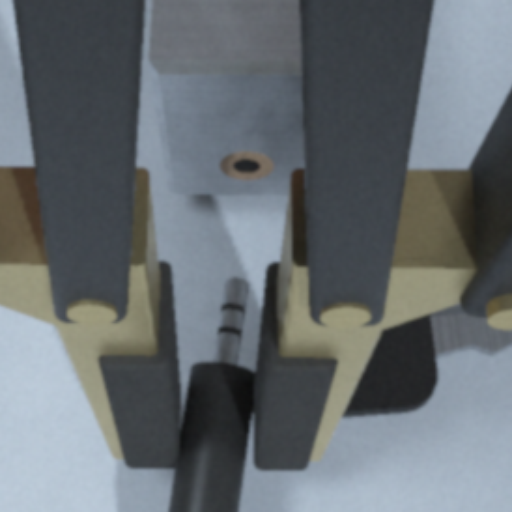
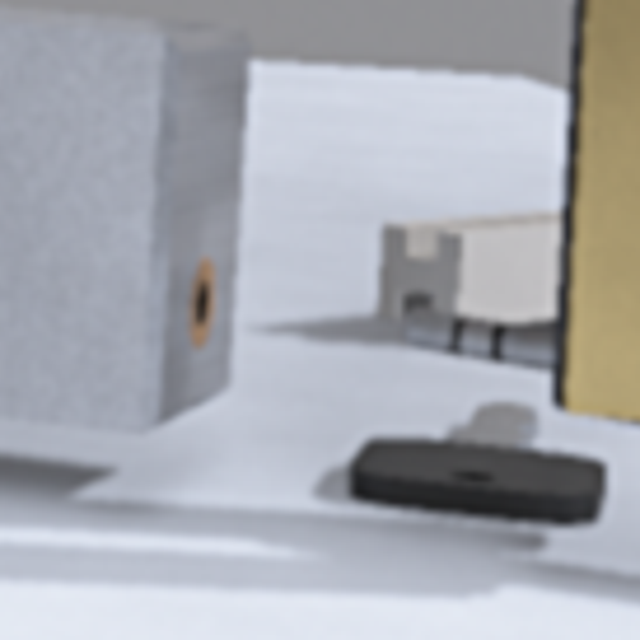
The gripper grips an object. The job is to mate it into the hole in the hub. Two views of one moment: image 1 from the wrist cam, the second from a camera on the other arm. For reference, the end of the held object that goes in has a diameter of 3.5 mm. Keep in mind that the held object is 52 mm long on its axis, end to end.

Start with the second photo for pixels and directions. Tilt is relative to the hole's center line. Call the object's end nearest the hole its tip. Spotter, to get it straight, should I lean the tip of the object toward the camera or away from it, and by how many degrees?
Toward the camera, 5°
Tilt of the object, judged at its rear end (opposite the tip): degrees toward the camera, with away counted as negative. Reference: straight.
5°
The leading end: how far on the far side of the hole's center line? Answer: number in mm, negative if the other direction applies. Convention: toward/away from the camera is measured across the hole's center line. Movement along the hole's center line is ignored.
-1
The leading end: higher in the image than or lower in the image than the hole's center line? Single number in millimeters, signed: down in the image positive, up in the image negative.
0
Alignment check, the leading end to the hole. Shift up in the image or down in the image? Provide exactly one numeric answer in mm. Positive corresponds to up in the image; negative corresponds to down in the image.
0
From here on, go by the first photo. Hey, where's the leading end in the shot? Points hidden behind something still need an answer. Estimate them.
(237, 280)
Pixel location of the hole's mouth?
(246, 166)
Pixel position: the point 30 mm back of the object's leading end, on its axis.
(207, 483)
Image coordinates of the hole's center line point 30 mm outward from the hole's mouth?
(239, 355)
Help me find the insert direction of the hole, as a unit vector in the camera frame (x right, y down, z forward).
[0.05, -0.95, 0.30]
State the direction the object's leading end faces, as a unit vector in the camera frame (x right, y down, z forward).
[0.15, -0.96, 0.25]
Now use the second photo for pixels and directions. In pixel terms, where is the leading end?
(409, 326)
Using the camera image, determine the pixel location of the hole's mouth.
(202, 303)
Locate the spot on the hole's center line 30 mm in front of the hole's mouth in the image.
(544, 341)
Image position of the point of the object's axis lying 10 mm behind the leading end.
(522, 346)
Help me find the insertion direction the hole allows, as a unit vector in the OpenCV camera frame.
[-0.93, -0.06, 0.36]
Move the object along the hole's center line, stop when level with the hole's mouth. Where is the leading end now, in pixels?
(200, 303)
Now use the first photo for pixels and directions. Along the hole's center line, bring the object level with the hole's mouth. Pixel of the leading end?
(242, 165)
